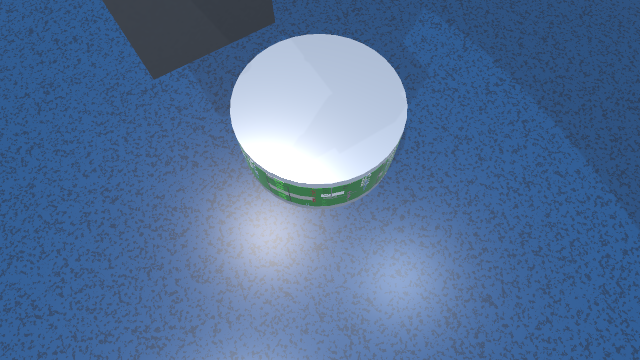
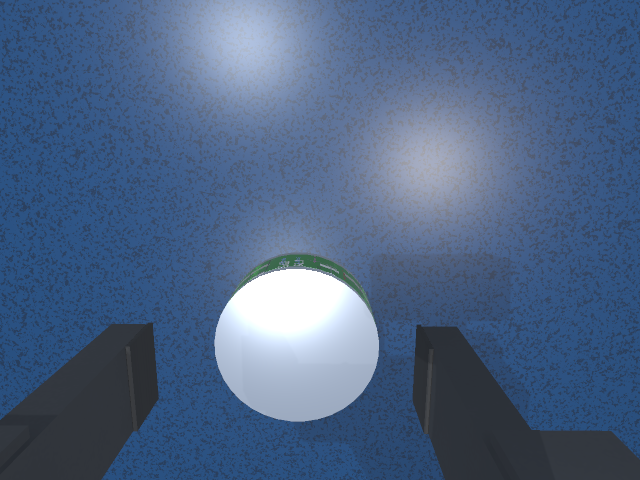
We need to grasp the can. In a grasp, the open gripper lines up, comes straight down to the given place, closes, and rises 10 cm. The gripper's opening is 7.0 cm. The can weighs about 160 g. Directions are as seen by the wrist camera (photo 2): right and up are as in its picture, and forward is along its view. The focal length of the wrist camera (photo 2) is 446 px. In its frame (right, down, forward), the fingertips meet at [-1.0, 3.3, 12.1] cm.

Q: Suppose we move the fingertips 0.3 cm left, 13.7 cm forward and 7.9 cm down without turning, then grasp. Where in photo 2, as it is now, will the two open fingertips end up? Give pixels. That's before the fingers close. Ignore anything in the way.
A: [237, 432] and [358, 433]

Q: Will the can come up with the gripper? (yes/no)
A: no

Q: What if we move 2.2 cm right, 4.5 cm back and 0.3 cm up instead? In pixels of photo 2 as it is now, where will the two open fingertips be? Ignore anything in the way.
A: [190, 412] and [602, 416]

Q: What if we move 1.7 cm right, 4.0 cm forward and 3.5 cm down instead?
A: [244, 427] and [439, 428]

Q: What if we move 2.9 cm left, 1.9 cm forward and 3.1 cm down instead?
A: [86, 443] and [308, 445]

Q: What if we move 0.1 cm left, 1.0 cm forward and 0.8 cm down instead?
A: [165, 380] and [404, 382]
